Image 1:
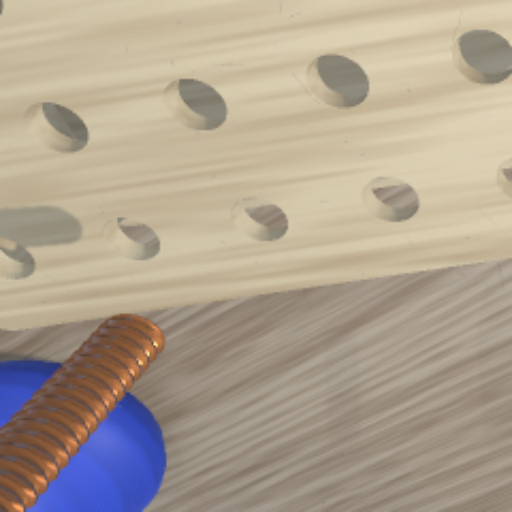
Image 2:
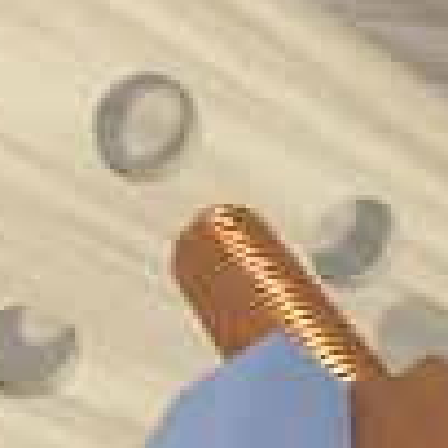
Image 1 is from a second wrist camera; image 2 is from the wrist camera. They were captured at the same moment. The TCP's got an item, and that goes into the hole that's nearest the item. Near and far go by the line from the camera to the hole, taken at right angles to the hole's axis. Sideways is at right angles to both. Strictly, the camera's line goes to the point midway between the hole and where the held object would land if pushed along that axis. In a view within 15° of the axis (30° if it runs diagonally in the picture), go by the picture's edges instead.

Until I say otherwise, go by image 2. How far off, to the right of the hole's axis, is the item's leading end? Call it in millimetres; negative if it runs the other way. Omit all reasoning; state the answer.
0.3

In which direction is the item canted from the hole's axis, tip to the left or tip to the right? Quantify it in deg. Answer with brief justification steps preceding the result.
Tip at (223, 256)
30 mm back along its center line: (332, 407)
If it were straight, that would be at (332, 407)
The difference has a component of 0.0 px to the left
At about 13.24 px/mm, that's 0.0 / 13.24 = 0.0 mm
Its back end leans asin(0.0 / 30) = 0° that way
Answer: 0 degrees

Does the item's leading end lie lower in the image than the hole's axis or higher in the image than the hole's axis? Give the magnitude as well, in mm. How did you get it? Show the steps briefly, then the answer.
Tip at (223, 256), hole at (148, 129)
Gap along the axis ≈ 28.4 mm
Pushed straight in, it lands at (154, 159)
Its miss has a component of 30.6 px toward the bottom of the picture
Scale that way ≈ 9.44 px/mm
Offset = 30.6 / 9.44 = 3.2 mm
Answer: 3.2 mm lower
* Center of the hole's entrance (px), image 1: (259, 219)
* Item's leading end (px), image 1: (135, 333)
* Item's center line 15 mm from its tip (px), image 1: (52, 426)
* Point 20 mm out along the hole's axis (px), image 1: (191, 300)
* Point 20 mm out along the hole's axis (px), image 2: (194, 191)
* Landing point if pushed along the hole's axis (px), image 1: (244, 211)
